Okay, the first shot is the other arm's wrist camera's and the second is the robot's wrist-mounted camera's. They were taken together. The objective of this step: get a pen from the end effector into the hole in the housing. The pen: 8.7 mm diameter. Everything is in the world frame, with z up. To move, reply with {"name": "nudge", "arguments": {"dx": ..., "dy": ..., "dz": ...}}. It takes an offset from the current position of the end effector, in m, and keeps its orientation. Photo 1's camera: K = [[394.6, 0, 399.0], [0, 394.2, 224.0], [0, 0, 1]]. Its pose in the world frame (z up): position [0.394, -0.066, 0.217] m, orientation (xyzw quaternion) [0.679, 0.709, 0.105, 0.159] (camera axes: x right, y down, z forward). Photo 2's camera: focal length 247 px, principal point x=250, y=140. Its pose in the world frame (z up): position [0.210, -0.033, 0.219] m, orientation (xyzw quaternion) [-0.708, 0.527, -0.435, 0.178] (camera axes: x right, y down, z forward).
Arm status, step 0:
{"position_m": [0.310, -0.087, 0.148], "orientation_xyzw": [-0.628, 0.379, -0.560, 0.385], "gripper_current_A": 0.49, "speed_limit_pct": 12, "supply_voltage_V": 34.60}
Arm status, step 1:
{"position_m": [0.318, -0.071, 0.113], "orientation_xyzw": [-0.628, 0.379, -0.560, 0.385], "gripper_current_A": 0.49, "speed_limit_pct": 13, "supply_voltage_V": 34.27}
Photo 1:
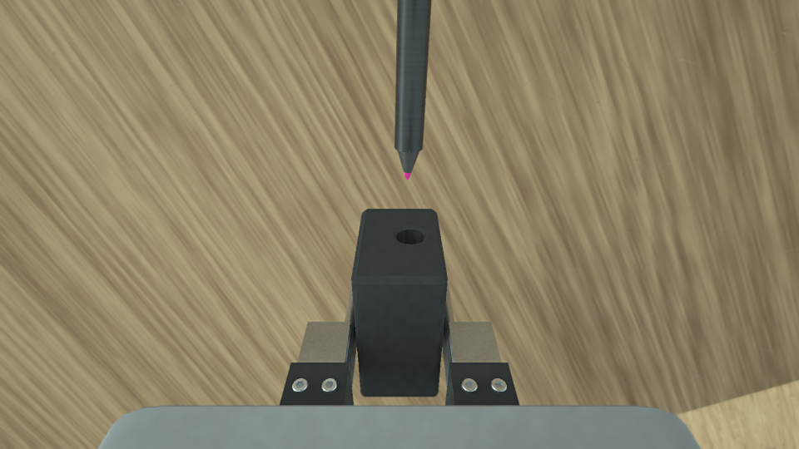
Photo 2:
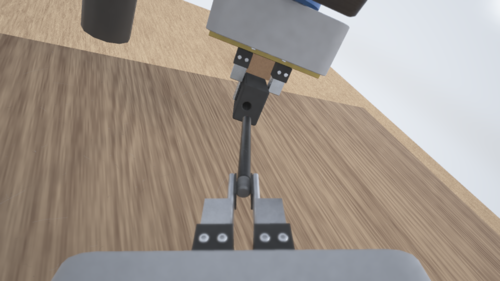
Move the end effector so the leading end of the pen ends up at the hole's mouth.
{"name": "nudge", "arguments": {"dx": 0.019, "dy": 0.002, "dz": 0.000}}

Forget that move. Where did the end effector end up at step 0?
[0.310, -0.087, 0.148]

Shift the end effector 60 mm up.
{"name": "nudge", "arguments": {"dx": 0.000, "dy": 0.000, "dz": 0.060}}
